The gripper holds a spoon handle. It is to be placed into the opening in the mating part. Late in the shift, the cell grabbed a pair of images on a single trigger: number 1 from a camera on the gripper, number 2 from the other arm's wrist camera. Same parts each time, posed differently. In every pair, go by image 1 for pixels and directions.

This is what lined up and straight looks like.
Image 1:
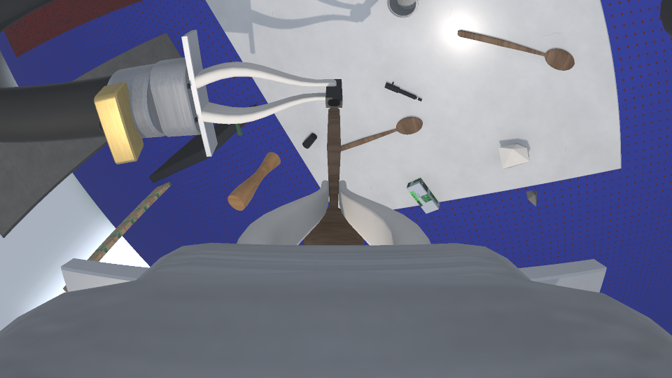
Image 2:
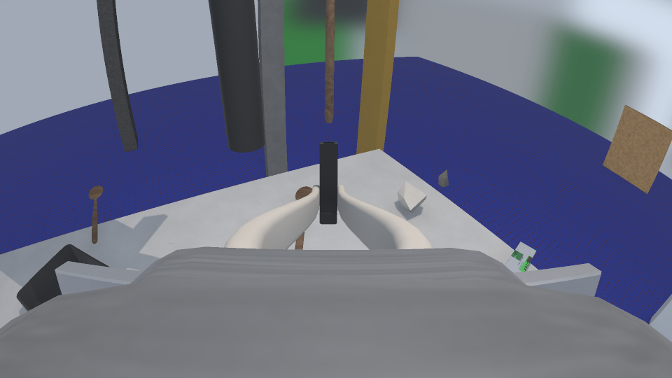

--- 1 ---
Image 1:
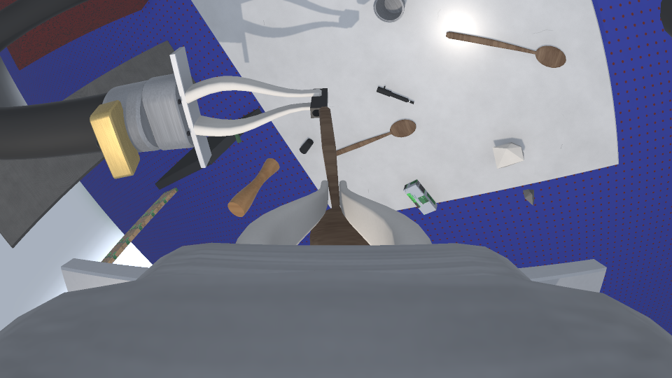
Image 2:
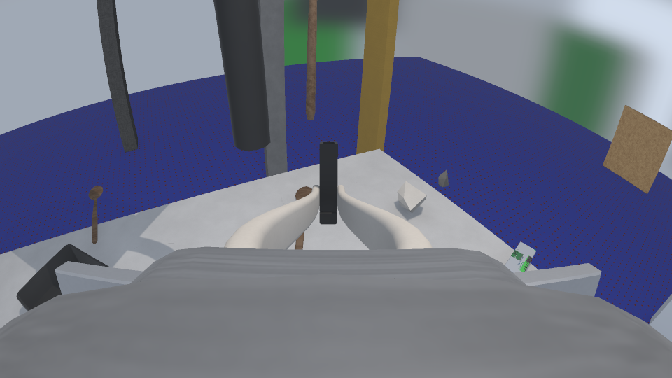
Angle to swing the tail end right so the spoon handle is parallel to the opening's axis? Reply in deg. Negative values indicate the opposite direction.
-4
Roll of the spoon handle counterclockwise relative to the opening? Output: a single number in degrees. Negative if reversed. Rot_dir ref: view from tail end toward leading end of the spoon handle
-2
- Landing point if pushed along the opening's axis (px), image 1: (324, 101)
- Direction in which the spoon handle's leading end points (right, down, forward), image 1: [-0.08, -0.64, 0.76]
